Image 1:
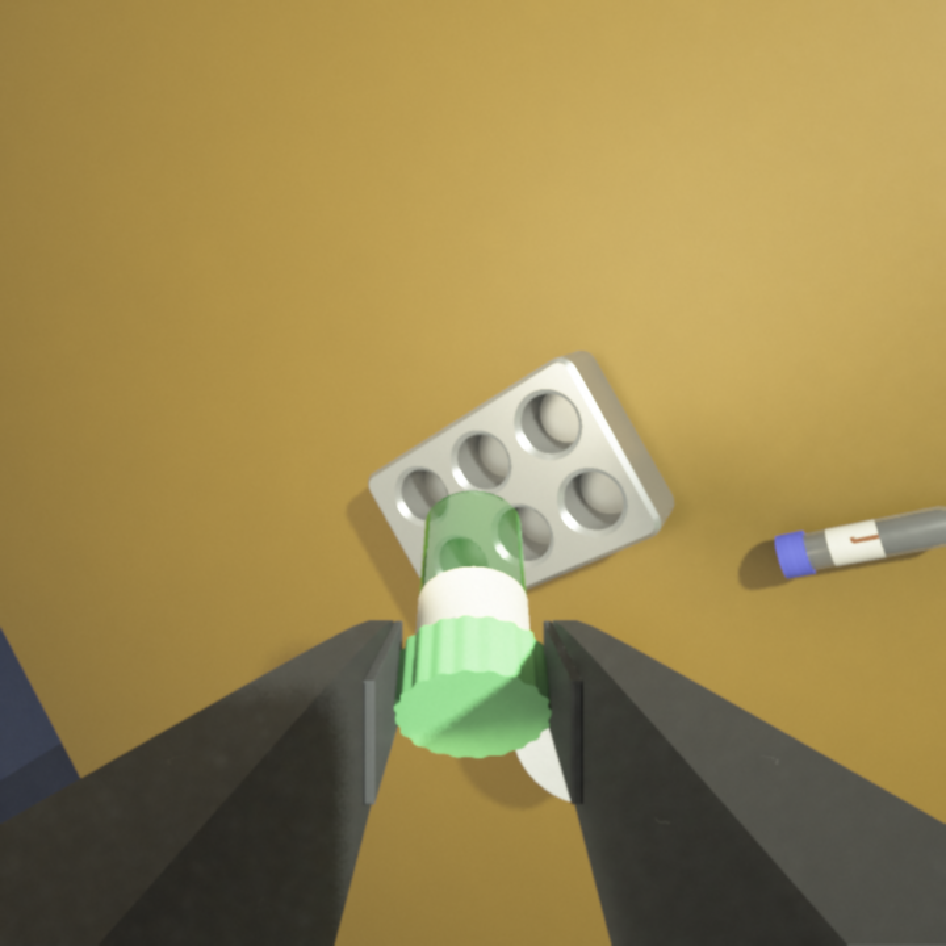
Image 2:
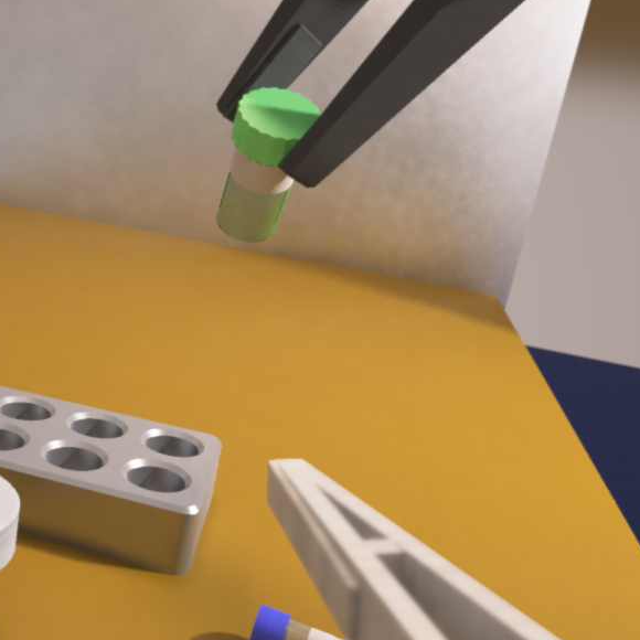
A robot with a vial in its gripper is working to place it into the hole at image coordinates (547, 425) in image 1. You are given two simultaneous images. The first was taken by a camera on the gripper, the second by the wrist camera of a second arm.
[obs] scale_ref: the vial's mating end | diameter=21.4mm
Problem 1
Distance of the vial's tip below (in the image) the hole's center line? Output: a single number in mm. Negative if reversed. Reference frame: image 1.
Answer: 1.9
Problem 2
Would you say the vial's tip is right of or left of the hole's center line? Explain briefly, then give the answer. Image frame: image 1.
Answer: Leading end at (472, 524), hole at (547, 425)
Gap along the axis ≈ 94.4 mm
Pushed straight in, it lands at (595, 435)
Its miss has a component of 48.9 px right
Scale that way ≈ 2.73 px/mm
Offset = 48.9 / 2.73 = 17.9 mm
Answer: right
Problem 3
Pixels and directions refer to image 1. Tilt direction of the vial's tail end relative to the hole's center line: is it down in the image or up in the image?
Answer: down
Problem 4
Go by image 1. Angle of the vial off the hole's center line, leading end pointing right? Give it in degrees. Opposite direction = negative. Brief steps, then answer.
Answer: Leading end at (472, 524)
30 mm back along its center line: (472, 632)
If it were straight, that would be at (400, 576)
The difference has a component of 60.1 px right
At about 4.78 px/mm, that's 60.1 / 4.78 = 12.6 mm
Its tail end leans asin(12.6 / 30) = 25° that way, so its leading end points left
Answer: -25
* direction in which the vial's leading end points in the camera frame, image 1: [0.00, -0.62, 0.78]
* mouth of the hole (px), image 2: (172, 442)
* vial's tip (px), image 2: (244, 222)
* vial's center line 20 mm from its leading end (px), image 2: (258, 180)
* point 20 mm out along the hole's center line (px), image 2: (180, 397)
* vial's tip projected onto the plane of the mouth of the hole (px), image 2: (202, 461)
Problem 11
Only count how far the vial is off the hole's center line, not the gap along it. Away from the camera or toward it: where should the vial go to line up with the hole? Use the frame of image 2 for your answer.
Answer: Away from it
